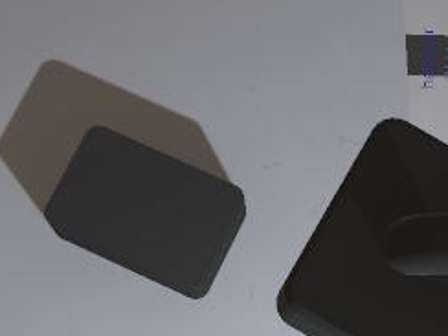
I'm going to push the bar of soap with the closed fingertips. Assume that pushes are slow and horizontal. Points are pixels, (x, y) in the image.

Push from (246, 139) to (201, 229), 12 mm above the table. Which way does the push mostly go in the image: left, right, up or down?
down

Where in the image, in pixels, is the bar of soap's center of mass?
(147, 212)

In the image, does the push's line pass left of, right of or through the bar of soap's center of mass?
Right of it

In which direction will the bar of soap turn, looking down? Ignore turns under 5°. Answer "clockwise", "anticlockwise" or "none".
clockwise
